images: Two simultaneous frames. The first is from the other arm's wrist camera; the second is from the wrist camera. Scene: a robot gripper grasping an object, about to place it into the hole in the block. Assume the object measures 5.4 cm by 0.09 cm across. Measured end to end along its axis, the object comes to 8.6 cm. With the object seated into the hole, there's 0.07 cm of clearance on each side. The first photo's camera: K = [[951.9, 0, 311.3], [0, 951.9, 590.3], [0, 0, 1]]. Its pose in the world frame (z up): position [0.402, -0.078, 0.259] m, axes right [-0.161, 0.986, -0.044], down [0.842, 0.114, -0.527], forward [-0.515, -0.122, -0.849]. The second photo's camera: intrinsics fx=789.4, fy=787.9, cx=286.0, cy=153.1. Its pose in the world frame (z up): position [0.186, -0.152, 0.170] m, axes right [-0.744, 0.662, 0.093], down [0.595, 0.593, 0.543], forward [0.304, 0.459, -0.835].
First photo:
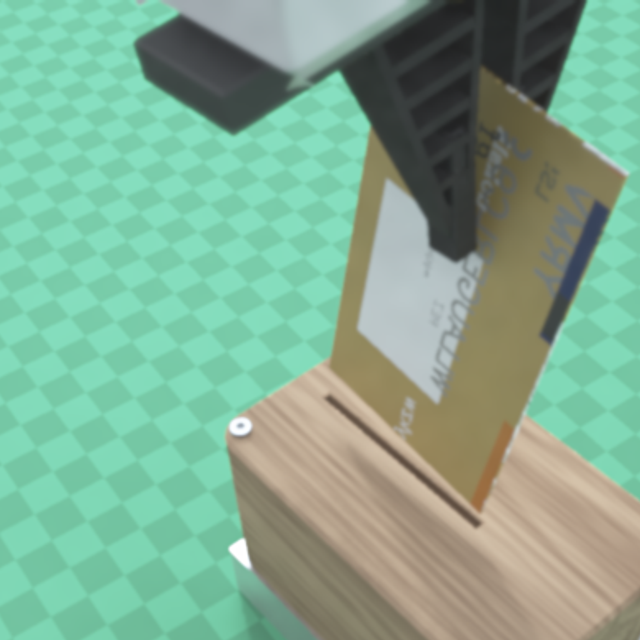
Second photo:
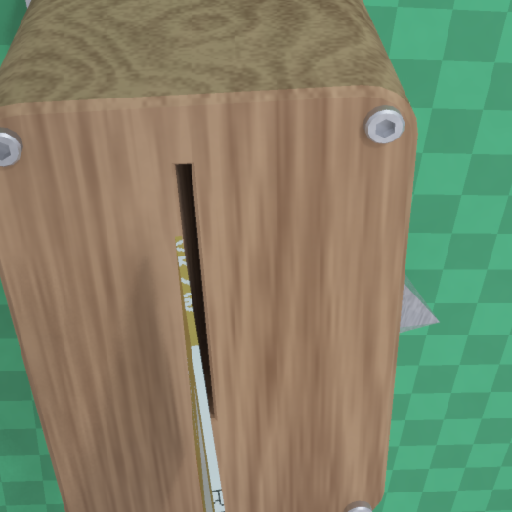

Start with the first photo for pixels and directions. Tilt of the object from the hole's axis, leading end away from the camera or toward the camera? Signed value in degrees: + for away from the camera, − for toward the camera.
-1
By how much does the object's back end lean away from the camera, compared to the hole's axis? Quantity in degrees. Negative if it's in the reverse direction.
1
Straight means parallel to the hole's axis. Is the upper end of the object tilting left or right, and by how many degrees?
Right, 9 degrees
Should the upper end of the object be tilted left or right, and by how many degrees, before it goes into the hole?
Left, 9 degrees
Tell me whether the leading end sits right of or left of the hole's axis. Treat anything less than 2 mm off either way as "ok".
ok
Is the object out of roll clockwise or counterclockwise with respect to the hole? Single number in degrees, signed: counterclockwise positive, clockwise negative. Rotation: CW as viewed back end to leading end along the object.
-1
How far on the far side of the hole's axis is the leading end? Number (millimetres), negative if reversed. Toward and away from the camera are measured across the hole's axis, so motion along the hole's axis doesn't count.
-2.2
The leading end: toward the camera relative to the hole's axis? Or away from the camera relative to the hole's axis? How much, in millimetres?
Toward, 2.2 mm
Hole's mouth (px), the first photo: (399, 456)
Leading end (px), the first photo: (402, 437)
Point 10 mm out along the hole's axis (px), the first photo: (400, 429)
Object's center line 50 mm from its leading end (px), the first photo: (451, 265)
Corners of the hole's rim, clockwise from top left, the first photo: (323, 397), (330, 392), (482, 522), (475, 527)
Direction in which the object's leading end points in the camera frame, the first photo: [-0.11, 0.53, 0.84]
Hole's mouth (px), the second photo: (197, 308)
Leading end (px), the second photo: (190, 363)
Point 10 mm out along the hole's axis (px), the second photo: (197, 355)
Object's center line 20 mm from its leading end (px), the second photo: (207, 486)
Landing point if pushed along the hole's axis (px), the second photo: (190, 317)
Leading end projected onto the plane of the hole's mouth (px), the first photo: (400, 463)
